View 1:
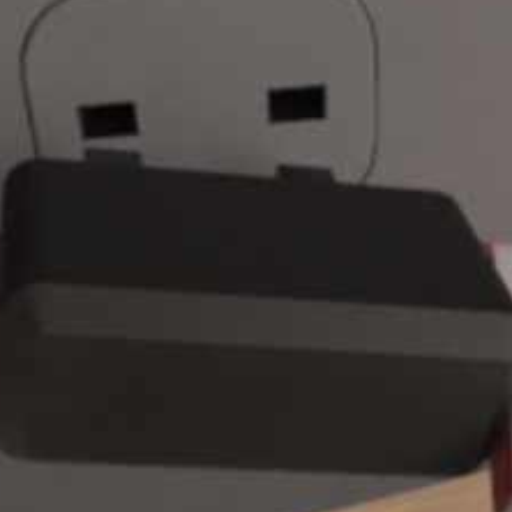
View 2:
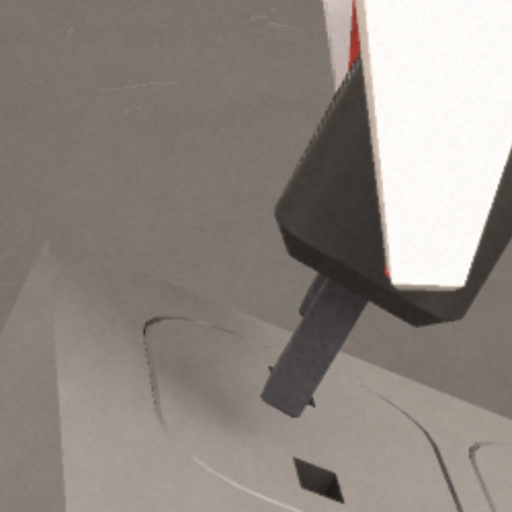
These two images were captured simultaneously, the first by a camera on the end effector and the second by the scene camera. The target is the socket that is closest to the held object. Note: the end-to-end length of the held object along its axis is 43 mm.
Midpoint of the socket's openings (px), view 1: [202, 112]
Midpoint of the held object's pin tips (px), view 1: [206, 171]
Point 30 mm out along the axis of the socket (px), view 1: [205, 260]
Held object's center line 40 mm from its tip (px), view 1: [263, 387]
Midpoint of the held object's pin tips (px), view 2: [301, 354]
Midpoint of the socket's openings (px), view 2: [304, 431]
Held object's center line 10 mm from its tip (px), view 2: [352, 268]
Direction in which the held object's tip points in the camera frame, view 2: [-0.49, 0.84, 0.22]
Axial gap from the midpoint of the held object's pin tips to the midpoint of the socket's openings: 7.0 mm
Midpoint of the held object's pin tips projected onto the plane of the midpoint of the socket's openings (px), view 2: [269, 418]
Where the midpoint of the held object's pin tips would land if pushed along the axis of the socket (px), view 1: [205, 141]

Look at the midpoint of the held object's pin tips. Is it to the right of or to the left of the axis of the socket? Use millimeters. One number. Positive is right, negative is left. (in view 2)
-3.6

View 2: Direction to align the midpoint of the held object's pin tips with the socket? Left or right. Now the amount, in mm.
Right, 3.6 mm

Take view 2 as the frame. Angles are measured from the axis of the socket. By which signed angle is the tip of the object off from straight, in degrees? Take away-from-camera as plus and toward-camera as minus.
+6°

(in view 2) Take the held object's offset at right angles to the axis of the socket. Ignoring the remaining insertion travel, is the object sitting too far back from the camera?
No.

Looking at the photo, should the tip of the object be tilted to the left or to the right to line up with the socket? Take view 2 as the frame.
To the right.

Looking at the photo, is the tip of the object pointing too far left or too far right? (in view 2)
It's pointing too far left.

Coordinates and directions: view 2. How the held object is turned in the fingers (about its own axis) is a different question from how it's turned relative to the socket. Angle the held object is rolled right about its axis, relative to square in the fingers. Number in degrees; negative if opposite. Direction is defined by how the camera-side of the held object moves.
-9

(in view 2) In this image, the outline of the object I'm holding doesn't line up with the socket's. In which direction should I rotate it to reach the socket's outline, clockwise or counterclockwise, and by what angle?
Counterclockwise, 14°.

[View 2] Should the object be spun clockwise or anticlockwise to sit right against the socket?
anticlockwise
